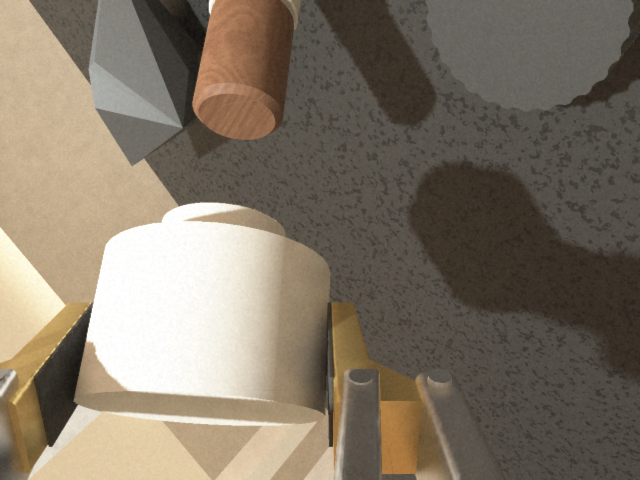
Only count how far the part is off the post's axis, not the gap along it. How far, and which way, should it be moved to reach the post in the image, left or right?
1.5 mm left
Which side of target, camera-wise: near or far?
Far.
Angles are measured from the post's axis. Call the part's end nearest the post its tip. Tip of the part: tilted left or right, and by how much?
Left by 2.0°
